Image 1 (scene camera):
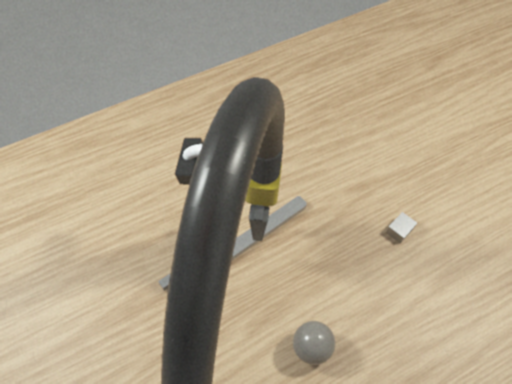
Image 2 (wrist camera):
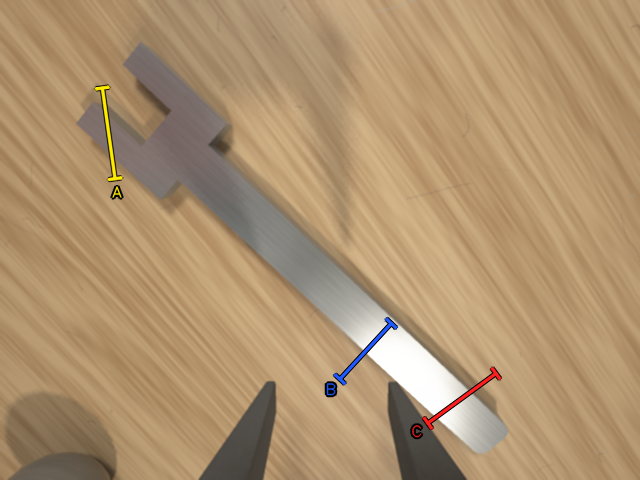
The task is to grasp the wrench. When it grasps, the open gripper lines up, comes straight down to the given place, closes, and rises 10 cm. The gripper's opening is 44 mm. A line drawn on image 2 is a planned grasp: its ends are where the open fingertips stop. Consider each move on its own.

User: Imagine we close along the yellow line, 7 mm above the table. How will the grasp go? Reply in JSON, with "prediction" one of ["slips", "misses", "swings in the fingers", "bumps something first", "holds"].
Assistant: {"prediction": "swings in the fingers"}

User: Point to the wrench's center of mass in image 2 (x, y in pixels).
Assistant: (301, 259)

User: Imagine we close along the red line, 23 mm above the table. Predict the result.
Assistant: The fingers miss it, and close on air.
